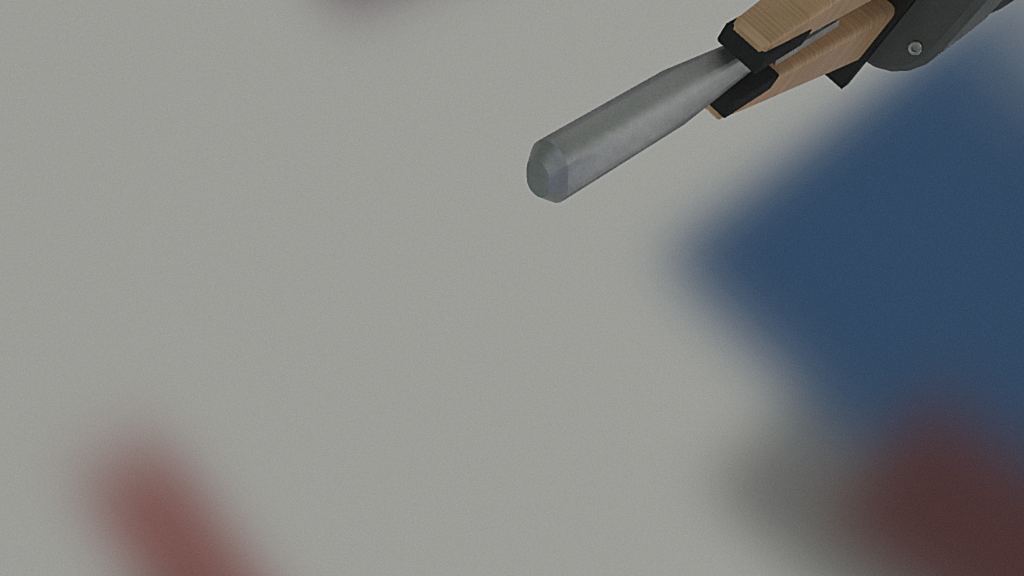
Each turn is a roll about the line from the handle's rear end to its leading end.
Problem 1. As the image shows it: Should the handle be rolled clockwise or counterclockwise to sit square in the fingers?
Clockwise
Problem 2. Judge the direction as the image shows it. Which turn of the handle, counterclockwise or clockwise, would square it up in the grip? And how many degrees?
24.4 degrees clockwise
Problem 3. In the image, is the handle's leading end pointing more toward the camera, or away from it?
Toward
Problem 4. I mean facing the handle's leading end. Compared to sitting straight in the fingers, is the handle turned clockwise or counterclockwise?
Counterclockwise
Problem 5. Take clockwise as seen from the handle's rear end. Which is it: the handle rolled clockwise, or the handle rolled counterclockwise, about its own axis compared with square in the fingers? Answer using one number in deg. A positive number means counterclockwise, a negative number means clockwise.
-24.4
